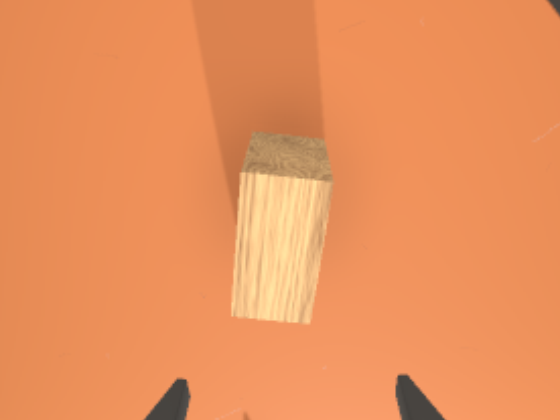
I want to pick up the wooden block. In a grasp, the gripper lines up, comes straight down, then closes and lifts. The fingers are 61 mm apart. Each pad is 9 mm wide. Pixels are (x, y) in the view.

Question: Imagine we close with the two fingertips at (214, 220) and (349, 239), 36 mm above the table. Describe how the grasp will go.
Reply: It's held firmly, and lifts cleanly.
